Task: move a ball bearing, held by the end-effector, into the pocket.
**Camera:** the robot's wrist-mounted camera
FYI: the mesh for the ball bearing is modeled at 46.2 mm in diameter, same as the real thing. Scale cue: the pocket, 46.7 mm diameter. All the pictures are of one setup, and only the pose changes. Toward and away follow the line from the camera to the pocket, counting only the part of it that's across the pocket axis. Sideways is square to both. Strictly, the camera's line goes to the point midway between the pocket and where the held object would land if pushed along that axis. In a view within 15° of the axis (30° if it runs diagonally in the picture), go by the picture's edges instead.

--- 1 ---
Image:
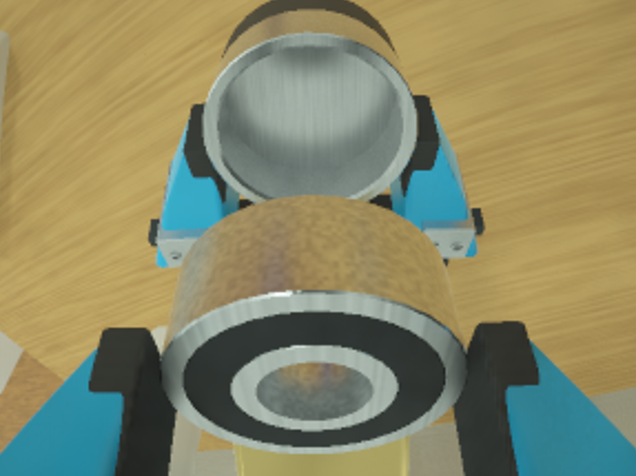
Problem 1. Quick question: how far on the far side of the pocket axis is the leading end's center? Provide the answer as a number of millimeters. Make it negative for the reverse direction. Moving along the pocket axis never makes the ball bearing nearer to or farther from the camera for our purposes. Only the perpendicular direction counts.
0.0
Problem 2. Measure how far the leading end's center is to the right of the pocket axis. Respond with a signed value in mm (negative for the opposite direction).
0.0
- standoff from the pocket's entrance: 54.9 mm

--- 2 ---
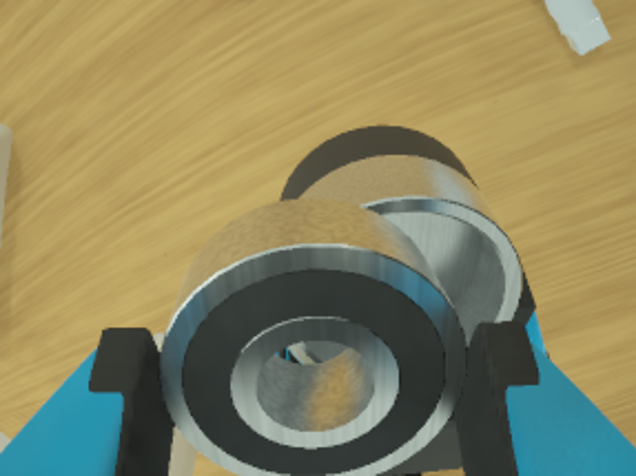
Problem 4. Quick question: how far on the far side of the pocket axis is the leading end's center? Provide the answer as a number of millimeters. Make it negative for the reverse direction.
-13.2
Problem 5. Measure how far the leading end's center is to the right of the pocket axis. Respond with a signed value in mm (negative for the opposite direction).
-18.1
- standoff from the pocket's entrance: 14.4 mm

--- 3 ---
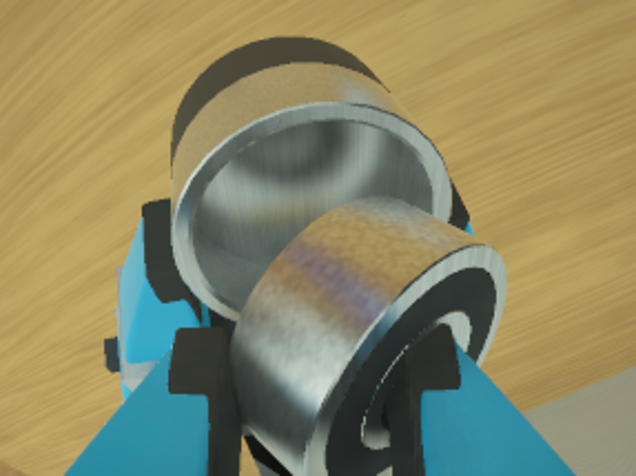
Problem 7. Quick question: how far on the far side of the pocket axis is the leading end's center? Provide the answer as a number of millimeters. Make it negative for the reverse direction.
4.4
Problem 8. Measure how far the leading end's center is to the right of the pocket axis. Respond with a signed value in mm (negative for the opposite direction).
-1.7
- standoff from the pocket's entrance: 18.1 mm

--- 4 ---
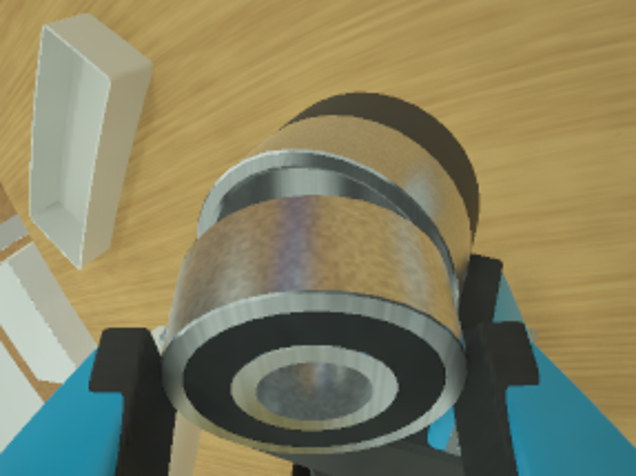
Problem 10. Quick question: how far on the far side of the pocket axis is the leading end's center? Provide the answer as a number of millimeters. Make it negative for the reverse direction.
-5.2
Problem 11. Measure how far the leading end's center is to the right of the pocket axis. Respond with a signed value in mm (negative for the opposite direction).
1.4
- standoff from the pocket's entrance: 10.6 mm

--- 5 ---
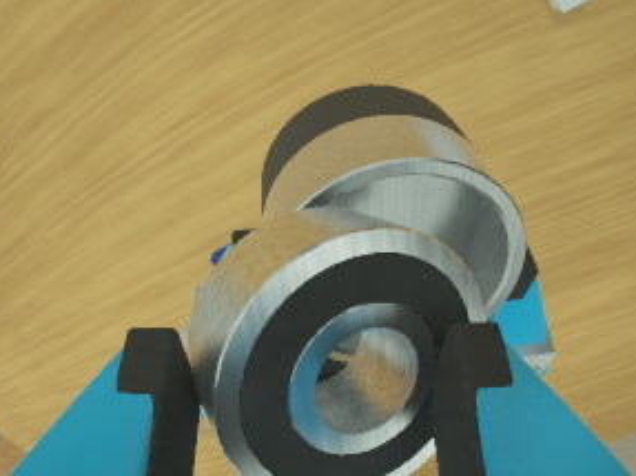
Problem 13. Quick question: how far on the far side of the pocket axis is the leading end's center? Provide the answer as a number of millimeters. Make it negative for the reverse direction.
-4.4
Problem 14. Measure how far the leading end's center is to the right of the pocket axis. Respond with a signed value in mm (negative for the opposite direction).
-17.8
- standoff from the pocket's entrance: 14.1 mm
